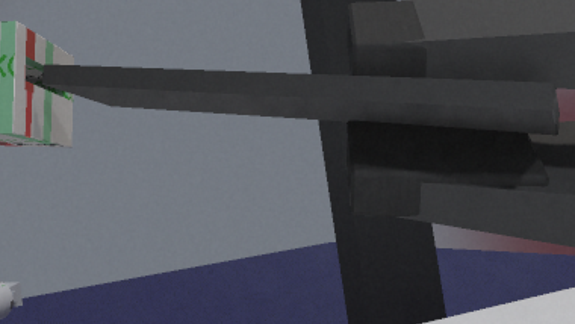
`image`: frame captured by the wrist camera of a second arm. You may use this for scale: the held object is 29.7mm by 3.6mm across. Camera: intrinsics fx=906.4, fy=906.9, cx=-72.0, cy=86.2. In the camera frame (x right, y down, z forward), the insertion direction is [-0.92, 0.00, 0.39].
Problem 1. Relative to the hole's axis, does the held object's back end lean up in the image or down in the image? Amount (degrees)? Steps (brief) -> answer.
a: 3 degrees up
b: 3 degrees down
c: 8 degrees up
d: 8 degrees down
Leading end at (78, 86)
50 mm back along its center line: (361, 101)
If it were straight, that would be at (367, 85)
The difference has a component of 15.1 px down in the image
At about 6.05 px/mm, that's 15.1 / 6.05 = 2.5 mm
Its back end leans asin(2.5 / 50) = 3° that way, so its leading end points up in the image
Answer: b
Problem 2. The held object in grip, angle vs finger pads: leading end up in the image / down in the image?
Down
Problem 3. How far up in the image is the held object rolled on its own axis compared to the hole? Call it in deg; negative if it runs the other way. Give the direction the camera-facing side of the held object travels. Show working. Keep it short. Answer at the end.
Across its leading end, its midline runs from (77, 96) to (80, 77)
Matched to the hole, that would run from (78, 96) to (79, 77)
So it's rolled about 2° up in the image
Answer: +2
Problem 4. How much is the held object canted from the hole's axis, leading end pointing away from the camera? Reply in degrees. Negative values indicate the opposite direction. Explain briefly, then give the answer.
If it were straight, the held object would be seen about 76° from end-on
It's seen about 63° from end-on
Its back end leans 76 - 63 = 13° toward the camera, so its leading end points away from the camera
Answer: +13
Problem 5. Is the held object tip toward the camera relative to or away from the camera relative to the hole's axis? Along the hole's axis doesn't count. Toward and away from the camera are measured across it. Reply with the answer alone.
Away
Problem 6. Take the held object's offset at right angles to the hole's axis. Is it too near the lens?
No
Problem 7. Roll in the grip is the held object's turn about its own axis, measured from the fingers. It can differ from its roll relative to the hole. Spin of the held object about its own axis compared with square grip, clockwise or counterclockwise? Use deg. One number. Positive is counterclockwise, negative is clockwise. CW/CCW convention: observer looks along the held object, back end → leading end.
-31
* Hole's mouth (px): (48, 79)
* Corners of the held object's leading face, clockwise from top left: (43, 64), (112, 88), (110, 106), (40, 84)
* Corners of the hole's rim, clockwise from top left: (26, 56), (68, 78), (68, 99), (25, 80)
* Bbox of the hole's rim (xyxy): [25, 56, 68, 99]
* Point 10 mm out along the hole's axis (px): (101, 79)
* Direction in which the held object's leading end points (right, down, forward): [-0.81, -0.05, 0.59]
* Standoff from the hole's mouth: 4.6 mm
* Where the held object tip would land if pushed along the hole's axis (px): (55, 86)
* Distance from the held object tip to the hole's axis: 5.0 mm
